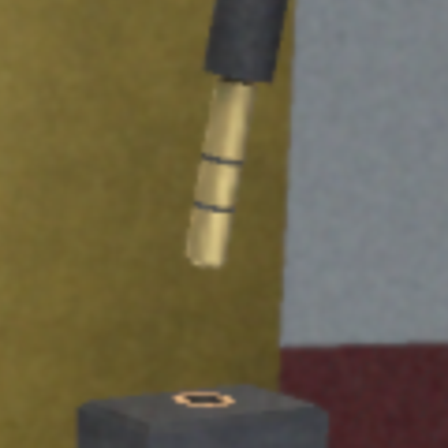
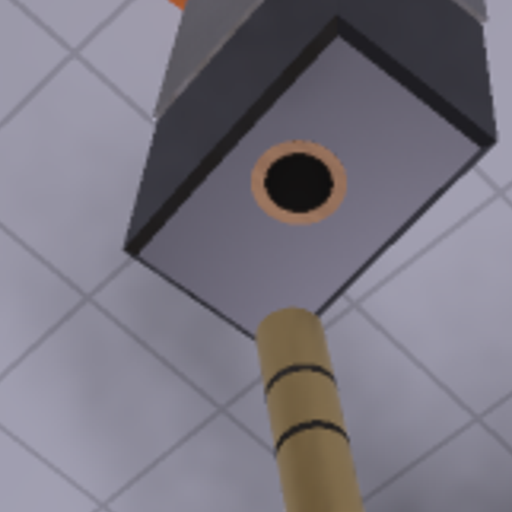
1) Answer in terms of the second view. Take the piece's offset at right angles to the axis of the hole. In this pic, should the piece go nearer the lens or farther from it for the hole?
Nearer
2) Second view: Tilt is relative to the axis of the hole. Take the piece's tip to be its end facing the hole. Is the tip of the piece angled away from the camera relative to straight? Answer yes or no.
no
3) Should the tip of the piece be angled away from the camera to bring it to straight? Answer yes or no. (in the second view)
yes
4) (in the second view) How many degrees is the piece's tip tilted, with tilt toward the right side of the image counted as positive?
-10°
